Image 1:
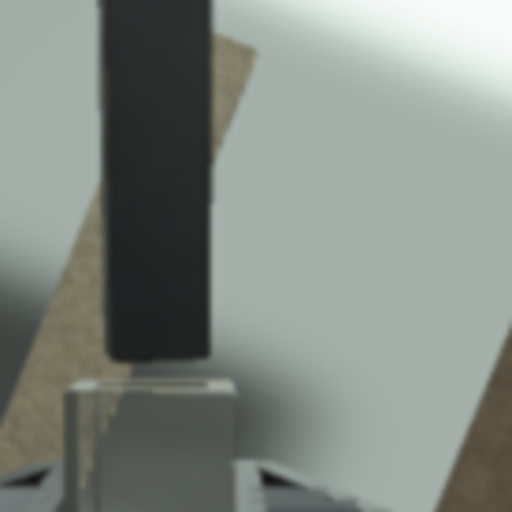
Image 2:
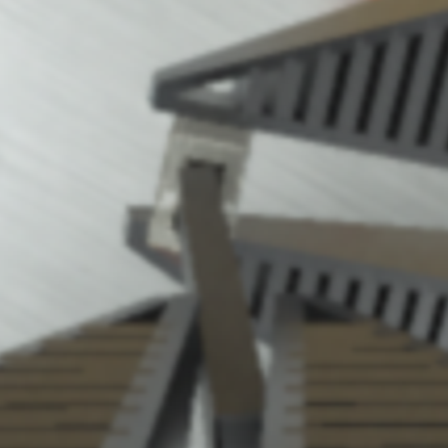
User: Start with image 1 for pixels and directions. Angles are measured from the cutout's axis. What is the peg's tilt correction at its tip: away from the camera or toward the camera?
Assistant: The tip needs 8° toward the camera.
